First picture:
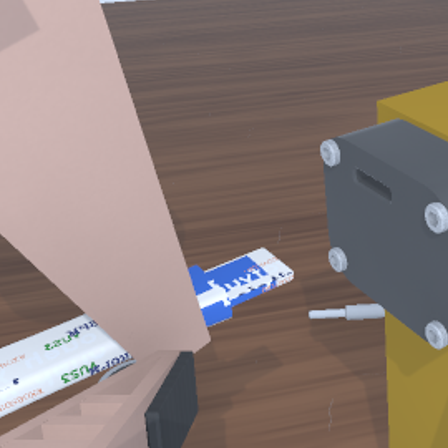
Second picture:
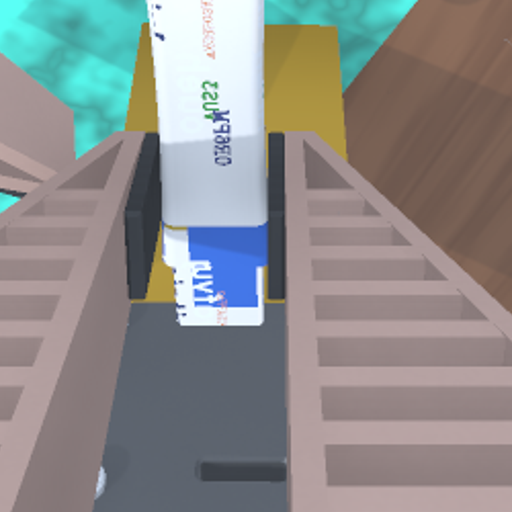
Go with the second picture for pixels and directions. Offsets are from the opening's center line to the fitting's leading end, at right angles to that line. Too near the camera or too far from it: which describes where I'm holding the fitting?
Too far from it.

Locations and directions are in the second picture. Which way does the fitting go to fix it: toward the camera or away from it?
Toward the camera, 9.1 mm.

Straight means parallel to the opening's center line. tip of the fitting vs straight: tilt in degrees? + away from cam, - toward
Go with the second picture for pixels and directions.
-2°

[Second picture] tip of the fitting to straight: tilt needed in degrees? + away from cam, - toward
+2°

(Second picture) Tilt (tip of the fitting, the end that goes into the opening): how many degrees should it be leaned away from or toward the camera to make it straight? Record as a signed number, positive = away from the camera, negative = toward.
2°

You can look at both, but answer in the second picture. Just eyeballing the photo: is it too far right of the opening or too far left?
It's too far left.

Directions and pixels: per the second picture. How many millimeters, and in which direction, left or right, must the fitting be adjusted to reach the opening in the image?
3.5 mm, right

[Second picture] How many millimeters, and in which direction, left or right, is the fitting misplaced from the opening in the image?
3.5 mm, left
